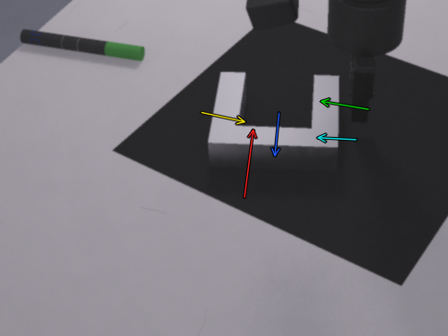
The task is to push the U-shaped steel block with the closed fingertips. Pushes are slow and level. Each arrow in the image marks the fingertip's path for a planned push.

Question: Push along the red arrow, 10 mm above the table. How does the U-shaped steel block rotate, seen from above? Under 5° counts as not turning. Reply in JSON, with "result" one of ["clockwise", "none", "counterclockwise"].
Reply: {"result": "clockwise"}
